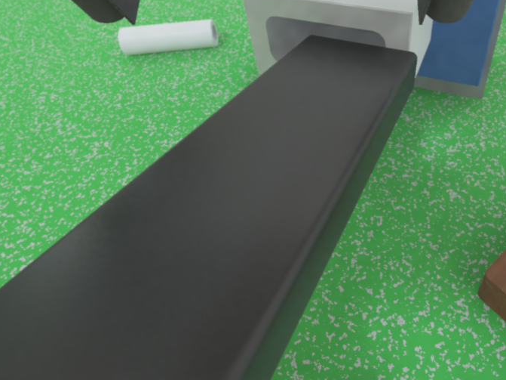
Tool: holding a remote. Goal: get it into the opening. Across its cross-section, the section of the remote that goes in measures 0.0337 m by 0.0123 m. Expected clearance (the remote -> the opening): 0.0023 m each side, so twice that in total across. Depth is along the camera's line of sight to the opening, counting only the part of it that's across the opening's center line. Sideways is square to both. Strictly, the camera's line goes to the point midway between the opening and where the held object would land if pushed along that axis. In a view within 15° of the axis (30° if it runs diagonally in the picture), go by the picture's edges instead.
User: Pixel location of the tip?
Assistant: (359, 62)
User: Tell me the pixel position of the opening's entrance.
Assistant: (323, 48)
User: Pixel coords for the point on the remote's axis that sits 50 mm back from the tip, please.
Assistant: (273, 167)
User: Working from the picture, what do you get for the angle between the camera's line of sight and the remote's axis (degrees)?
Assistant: 31 degrees
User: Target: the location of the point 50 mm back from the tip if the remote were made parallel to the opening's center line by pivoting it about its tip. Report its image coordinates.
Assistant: (280, 192)
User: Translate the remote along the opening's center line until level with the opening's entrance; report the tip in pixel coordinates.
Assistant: (360, 60)
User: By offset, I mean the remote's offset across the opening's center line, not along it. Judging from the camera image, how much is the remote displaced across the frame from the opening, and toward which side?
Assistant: 11.0 mm toward the right
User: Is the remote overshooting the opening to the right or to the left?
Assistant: right
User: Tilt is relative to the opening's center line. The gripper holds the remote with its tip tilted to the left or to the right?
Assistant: The tip is tilted to the right.
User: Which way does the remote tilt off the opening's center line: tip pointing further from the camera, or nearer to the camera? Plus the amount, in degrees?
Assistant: further, 6 degrees
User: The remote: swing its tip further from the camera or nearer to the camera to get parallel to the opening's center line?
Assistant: nearer
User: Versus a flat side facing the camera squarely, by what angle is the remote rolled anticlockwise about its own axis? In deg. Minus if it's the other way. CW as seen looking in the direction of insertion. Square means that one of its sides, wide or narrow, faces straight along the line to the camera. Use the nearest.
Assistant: 33
